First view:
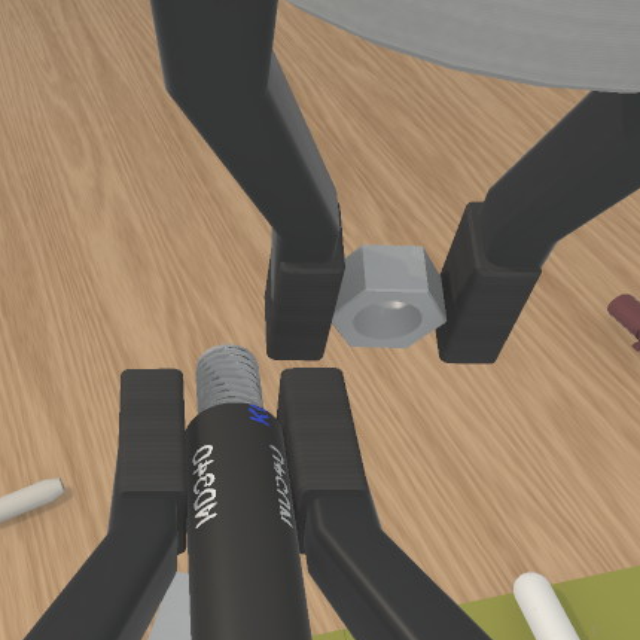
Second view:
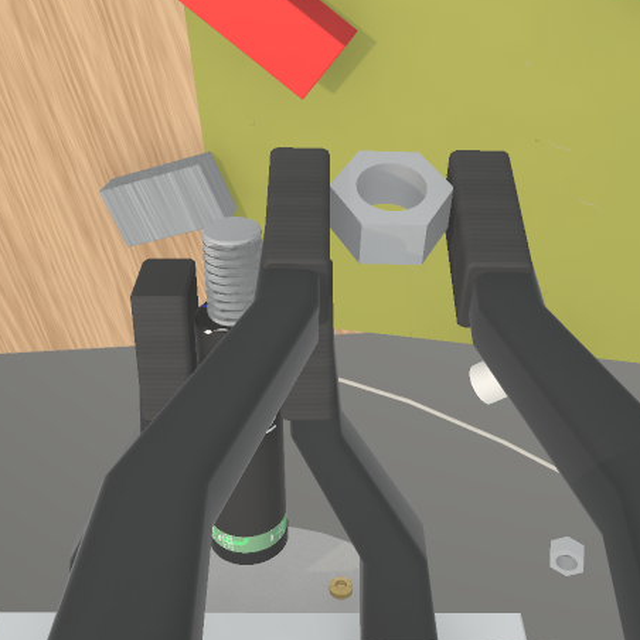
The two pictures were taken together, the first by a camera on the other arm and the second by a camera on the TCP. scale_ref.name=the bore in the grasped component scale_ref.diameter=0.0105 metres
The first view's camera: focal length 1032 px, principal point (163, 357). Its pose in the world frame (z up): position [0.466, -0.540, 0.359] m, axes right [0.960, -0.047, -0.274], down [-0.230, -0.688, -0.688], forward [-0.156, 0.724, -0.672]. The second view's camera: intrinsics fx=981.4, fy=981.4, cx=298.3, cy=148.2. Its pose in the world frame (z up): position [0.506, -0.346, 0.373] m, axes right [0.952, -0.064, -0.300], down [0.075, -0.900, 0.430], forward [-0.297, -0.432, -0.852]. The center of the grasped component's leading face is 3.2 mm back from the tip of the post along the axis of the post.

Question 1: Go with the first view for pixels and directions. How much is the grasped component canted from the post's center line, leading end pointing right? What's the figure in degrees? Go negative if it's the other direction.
-7
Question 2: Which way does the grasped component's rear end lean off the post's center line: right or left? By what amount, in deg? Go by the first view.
right, 7 deg
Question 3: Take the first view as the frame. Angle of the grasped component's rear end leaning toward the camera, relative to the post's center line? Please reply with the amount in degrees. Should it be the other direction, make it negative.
17
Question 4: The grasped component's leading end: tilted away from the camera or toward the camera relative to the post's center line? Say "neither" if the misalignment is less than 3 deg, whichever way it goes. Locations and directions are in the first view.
away
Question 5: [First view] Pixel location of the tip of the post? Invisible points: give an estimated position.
(226, 366)
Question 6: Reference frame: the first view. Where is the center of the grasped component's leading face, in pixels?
(387, 320)
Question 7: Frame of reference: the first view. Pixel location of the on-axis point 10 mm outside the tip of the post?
(223, 327)
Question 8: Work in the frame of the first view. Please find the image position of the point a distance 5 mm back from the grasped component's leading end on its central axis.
(384, 294)
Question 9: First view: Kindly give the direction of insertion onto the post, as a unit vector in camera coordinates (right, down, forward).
[0.01, 0.64, -0.77]
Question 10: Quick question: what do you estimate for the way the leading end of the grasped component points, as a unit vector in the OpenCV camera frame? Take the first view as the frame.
[-0.03, 0.85, -0.53]
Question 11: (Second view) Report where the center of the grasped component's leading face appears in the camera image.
(387, 227)
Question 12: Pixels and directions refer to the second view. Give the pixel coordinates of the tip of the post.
(231, 228)
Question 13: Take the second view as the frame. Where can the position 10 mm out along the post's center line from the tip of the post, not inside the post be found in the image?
(228, 172)
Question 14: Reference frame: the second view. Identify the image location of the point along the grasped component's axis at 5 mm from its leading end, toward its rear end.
(389, 203)
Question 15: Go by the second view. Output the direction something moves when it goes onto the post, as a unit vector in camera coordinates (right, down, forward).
[0.03, 0.93, 0.37]
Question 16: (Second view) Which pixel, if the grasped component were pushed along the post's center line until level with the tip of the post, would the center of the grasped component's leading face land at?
(387, 245)
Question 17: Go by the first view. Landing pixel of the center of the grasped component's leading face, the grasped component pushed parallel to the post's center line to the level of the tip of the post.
(391, 333)
